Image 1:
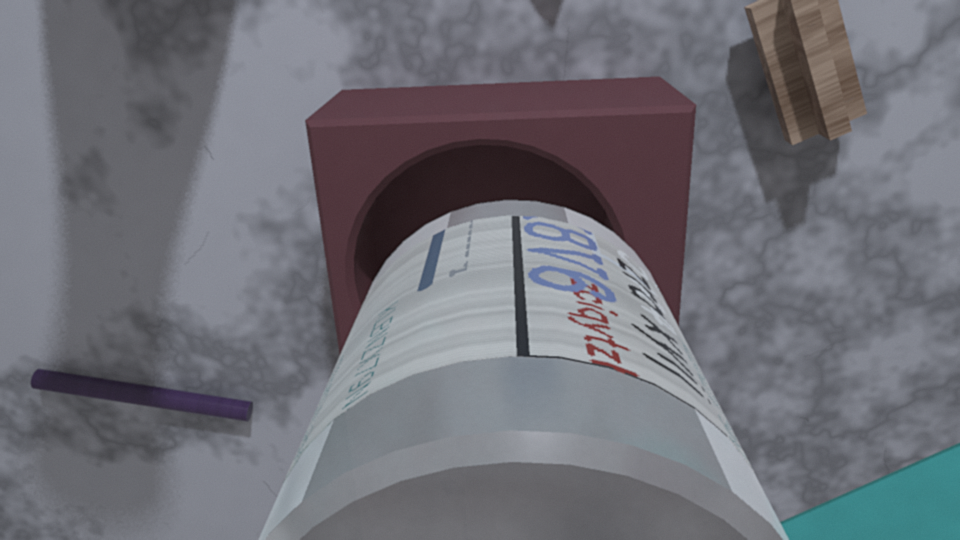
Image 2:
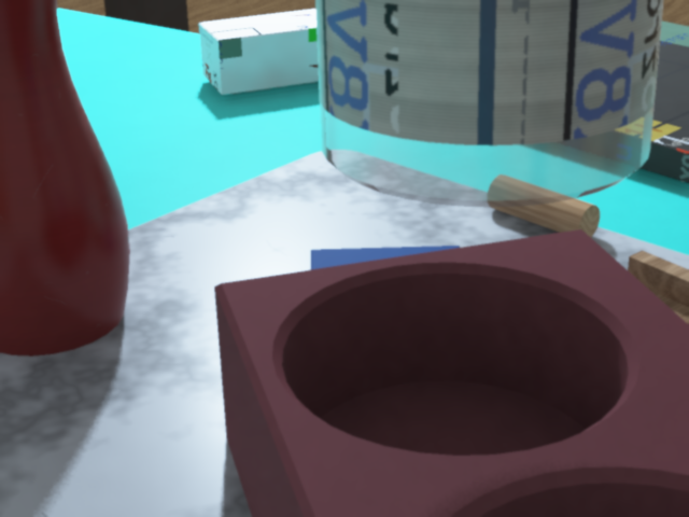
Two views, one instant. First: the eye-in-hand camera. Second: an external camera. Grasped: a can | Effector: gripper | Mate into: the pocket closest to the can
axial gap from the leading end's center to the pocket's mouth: 41.8 mm
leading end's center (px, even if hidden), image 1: (512, 343)
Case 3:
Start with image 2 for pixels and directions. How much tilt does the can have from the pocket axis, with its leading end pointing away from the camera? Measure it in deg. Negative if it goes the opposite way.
-2
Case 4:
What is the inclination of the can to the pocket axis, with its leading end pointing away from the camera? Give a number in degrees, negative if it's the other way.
-2
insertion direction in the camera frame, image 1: [0.03, -0.41, 0.91]
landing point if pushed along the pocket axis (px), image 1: (510, 264)
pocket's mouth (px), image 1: (486, 279)
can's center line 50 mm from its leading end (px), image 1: (517, 502)
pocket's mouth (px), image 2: (453, 344)
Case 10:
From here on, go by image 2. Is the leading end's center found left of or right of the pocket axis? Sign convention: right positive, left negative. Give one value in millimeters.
4.7
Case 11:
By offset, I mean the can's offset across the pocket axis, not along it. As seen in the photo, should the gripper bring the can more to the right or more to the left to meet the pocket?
It should bring it more to the left.
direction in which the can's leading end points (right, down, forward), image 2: [0.03, 0.91, 0.41]
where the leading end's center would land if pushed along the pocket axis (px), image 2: (476, 330)
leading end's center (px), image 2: (482, 150)
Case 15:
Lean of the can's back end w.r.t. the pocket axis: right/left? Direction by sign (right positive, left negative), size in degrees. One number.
-1
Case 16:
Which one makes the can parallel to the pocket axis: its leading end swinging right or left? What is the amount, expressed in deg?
left, 1°
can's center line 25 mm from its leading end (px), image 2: (485, 26)
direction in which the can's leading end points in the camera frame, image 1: [0.03, -0.37, 0.93]
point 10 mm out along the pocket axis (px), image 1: (485, 295)
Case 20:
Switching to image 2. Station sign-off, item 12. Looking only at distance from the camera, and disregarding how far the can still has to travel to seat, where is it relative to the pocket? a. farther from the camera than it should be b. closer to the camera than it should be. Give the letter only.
a
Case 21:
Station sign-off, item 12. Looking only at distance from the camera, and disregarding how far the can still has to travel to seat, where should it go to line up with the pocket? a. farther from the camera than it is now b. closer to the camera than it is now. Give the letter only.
b
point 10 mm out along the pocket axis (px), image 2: (454, 303)
